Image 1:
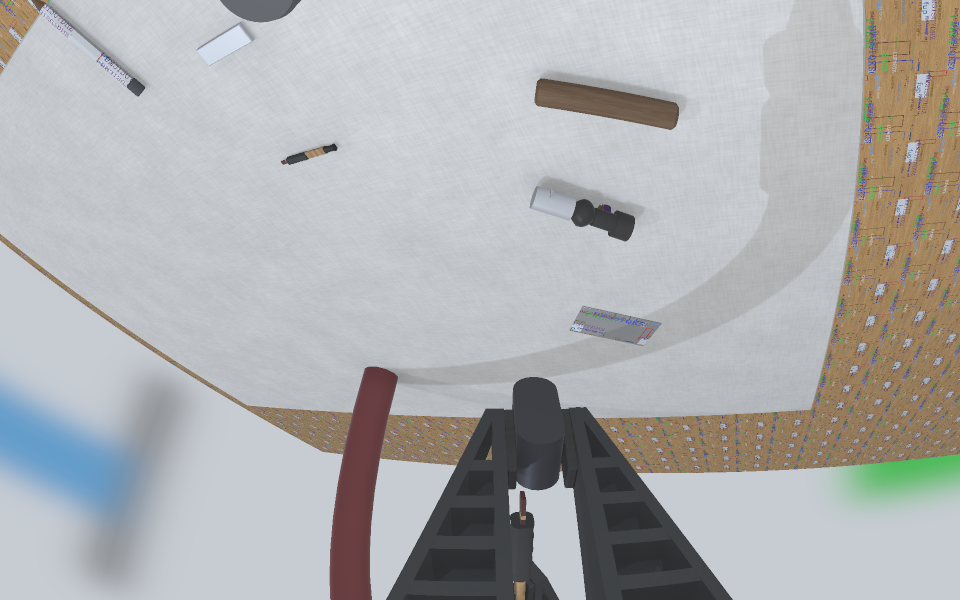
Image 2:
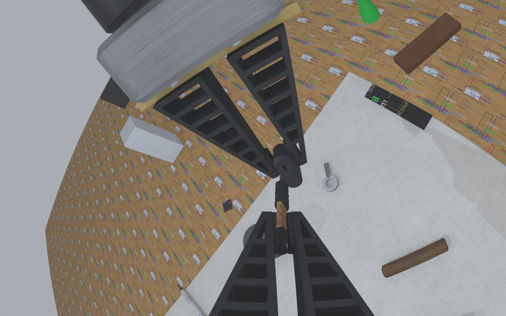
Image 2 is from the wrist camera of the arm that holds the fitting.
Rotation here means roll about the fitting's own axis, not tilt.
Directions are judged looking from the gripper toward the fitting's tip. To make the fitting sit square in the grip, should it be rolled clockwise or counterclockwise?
clockwise
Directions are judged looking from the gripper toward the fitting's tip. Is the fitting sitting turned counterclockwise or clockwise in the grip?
counterclockwise
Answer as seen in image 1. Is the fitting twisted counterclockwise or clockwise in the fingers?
clockwise
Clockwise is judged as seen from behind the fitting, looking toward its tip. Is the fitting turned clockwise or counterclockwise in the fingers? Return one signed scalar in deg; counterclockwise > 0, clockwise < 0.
28
